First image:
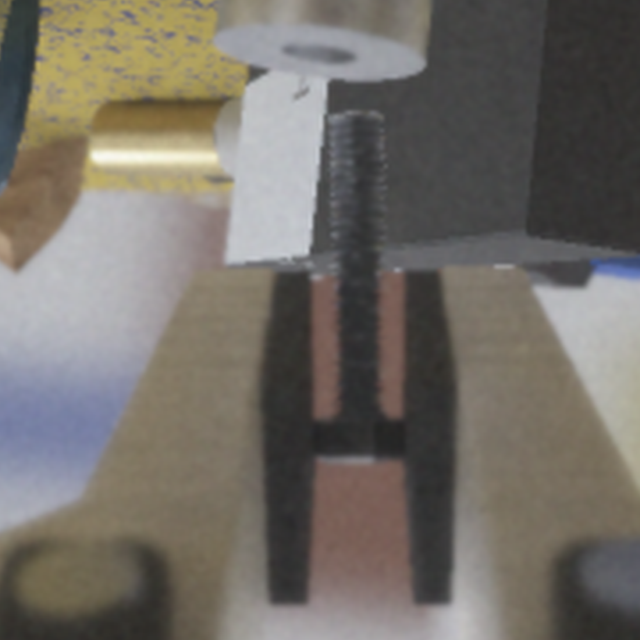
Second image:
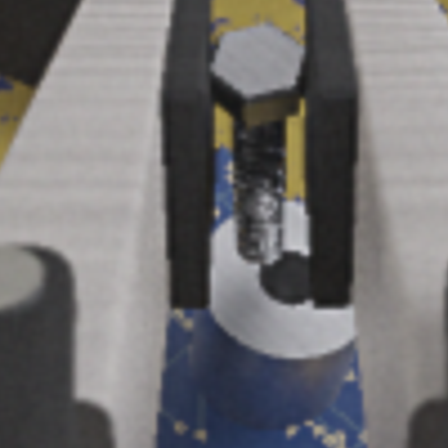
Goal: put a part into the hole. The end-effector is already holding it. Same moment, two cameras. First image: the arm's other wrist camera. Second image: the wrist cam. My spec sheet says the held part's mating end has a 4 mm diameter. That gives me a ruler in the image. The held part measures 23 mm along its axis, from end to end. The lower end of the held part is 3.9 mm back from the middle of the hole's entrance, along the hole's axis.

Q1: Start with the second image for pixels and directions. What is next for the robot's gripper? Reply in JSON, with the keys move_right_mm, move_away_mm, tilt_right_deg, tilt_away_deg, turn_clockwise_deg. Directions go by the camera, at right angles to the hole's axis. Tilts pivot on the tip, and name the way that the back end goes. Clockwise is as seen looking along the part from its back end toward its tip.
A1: {"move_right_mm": 3.0, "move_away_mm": 0.1, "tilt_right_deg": 7, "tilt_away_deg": 1, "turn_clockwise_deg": 0}
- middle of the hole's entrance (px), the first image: (319, 54)
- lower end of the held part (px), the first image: (356, 116)
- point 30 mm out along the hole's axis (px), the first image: (271, 495)
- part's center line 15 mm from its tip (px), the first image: (358, 336)
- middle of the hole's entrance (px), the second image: (290, 277)
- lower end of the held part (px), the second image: (259, 245)
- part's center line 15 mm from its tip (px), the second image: (258, 134)
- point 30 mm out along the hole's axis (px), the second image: (352, 44)
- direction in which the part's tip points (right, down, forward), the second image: [0.03, 0.70, 0.72]
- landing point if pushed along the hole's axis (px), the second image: (254, 269)
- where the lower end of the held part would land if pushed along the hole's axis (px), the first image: (362, 60)

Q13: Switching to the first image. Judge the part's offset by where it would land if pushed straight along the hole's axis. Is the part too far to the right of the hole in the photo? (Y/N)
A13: Y

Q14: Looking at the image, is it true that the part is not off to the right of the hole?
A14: No
